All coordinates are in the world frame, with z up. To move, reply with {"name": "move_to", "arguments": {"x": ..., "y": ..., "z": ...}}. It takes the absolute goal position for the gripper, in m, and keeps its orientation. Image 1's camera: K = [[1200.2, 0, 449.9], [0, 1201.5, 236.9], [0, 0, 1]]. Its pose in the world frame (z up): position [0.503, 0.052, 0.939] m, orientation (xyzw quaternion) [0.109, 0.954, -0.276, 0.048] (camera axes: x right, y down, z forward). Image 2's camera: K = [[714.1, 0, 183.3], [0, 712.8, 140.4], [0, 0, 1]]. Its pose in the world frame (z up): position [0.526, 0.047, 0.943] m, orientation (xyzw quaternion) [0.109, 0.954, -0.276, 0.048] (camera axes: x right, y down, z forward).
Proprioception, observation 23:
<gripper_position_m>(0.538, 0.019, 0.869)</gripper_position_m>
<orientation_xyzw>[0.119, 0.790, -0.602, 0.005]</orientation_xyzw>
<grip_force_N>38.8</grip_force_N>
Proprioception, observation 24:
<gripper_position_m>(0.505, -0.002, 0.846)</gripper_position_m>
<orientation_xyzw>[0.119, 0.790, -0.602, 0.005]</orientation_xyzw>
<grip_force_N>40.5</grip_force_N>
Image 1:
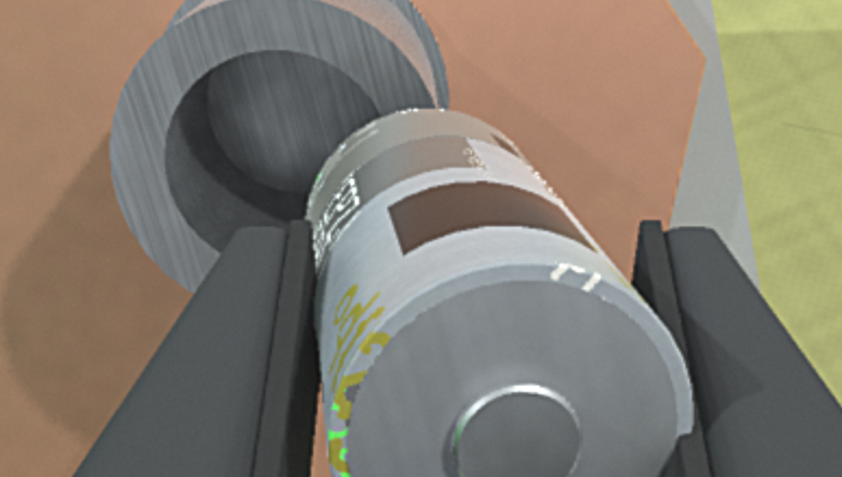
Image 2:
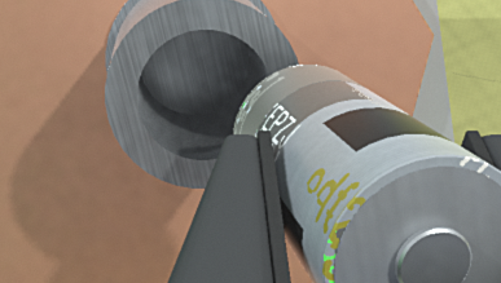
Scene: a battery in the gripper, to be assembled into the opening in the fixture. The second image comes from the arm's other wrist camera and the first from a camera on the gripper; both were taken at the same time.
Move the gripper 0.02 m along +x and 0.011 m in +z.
{"name": "move_to", "arguments": {"x": 0.525, "y": -0.002, "z": 0.857}}
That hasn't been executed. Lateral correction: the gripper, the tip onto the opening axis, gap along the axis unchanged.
{"name": "move_to", "arguments": {"x": 0.521, "y": -0.007, "z": 0.852}}
